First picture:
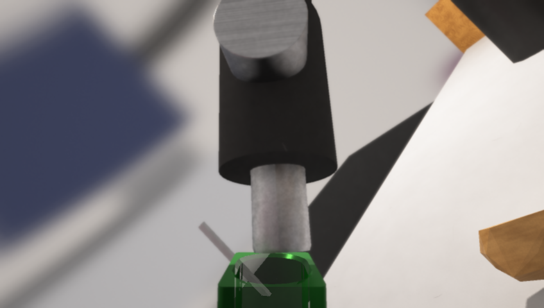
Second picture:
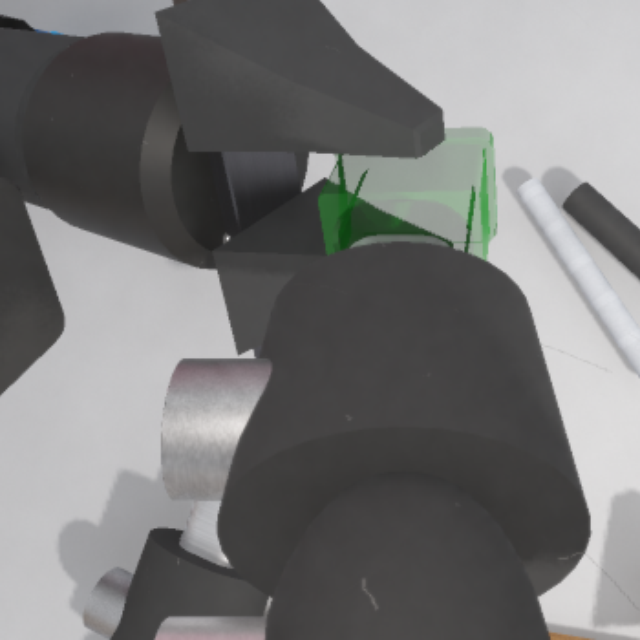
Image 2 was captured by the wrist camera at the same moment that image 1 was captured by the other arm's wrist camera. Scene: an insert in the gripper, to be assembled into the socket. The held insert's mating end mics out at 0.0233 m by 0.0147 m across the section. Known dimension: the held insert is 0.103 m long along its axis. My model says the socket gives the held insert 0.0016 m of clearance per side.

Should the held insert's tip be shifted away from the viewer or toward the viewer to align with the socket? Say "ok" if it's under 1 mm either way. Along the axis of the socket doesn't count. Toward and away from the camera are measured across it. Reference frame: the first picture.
ok

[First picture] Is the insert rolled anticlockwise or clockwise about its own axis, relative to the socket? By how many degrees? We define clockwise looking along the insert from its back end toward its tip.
6° clockwise

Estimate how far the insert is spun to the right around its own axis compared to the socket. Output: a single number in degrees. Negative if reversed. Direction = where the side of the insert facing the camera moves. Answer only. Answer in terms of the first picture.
-6

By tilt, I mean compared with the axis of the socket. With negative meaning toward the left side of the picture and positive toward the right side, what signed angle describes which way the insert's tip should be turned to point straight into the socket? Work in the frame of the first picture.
-3°

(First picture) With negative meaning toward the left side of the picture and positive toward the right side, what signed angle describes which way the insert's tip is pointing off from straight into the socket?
+3°

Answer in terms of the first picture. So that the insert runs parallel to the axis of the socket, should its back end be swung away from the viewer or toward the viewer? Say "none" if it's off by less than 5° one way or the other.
toward

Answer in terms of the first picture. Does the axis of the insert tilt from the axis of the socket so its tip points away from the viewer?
no
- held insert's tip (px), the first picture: (283, 250)
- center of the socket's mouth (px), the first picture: (272, 265)
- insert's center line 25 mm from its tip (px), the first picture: (278, 158)
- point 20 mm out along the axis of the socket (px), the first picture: (272, 189)
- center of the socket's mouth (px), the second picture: (402, 243)
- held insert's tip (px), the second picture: (400, 266)
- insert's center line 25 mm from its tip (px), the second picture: (401, 340)
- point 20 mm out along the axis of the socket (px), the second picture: (386, 301)
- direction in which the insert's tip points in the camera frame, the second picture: [0.00, -0.42, 0.91]
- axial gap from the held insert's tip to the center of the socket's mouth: 4.0 mm
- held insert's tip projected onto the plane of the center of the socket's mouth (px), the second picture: (403, 256)
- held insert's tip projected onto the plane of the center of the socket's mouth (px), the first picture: (283, 265)

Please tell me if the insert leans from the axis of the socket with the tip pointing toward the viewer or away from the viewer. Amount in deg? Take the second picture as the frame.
5° away

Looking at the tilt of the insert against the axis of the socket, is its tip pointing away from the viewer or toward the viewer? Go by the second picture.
away
